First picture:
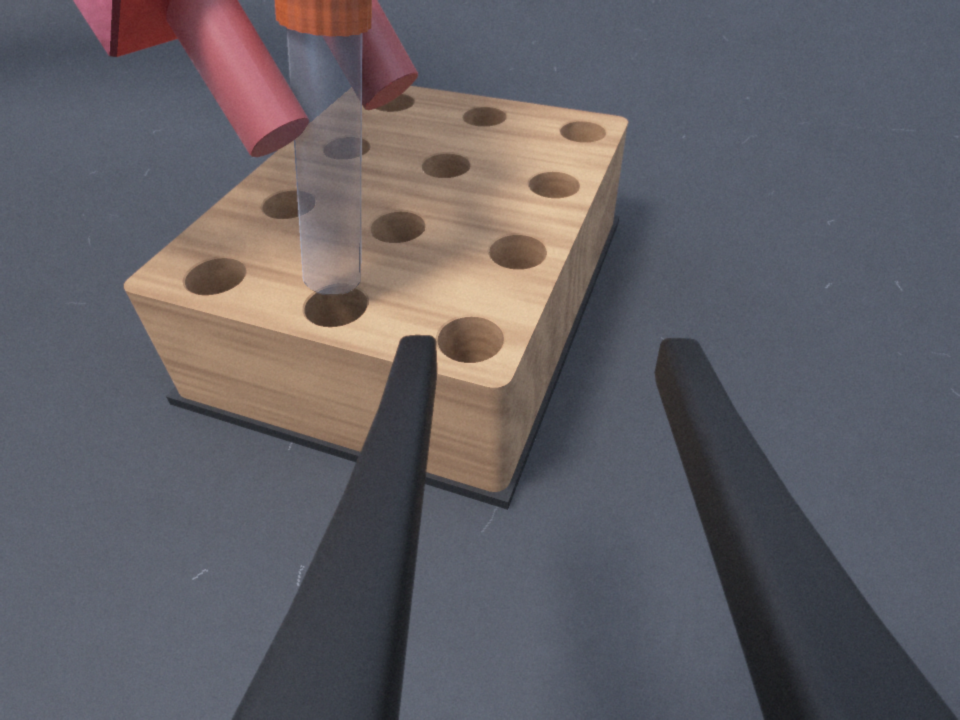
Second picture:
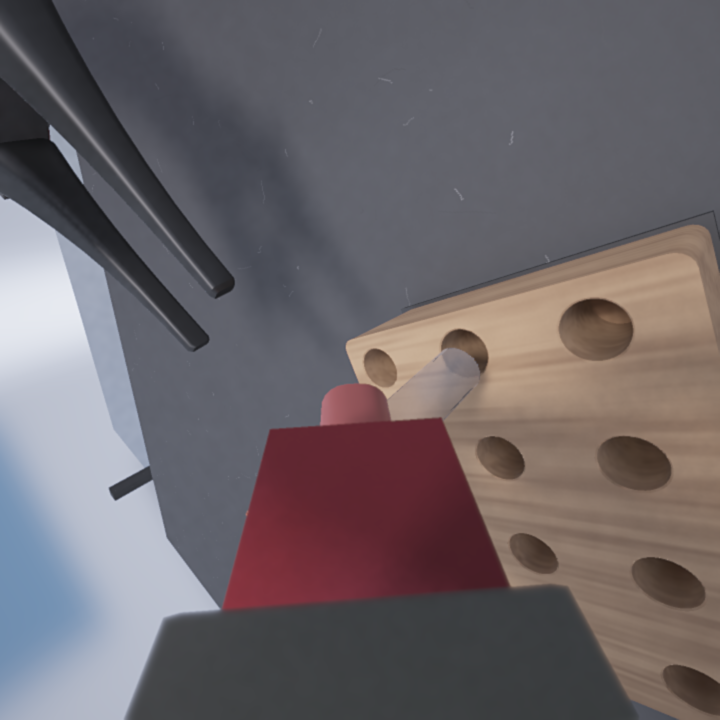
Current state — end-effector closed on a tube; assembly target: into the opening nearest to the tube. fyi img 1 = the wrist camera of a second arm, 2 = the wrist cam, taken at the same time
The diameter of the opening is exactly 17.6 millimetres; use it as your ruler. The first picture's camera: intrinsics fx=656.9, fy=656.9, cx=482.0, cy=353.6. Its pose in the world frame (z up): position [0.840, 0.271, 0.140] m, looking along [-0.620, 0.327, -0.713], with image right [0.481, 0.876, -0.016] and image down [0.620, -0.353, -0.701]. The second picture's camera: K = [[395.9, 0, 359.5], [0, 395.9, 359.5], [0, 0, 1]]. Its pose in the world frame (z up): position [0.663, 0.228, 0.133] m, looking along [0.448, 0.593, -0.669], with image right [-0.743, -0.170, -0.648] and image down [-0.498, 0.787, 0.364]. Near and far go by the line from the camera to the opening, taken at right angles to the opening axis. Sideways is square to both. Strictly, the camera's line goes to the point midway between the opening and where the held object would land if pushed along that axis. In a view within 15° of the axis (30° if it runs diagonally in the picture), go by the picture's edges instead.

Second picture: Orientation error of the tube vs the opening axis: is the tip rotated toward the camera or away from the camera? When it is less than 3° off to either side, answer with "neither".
Toward

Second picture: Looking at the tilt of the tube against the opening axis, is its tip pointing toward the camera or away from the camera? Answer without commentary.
Toward

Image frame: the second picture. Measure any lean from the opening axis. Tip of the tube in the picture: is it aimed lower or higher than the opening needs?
higher

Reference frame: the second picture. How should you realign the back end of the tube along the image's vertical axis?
Tilt it up

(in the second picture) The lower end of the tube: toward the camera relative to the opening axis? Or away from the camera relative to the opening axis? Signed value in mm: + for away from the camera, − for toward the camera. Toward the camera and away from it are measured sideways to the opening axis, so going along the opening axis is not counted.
0
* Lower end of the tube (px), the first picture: [332, 280]
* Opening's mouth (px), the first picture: [335, 304]
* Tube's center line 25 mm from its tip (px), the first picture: [329, 198]
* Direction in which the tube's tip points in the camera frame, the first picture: [-0.12, 0.75, 0.65]
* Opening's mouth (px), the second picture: [462, 354]
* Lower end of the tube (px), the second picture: [459, 367]
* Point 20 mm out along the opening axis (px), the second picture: [432, 377]
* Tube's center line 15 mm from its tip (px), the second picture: [434, 392]
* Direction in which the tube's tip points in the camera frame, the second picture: [0.66, -0.49, 0.57]
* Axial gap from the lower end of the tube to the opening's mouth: 6 mm
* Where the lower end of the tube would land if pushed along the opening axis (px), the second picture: [468, 360]
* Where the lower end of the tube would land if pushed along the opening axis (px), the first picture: [336, 298]

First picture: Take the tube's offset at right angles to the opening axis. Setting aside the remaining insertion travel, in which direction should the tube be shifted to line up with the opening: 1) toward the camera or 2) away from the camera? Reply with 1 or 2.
1
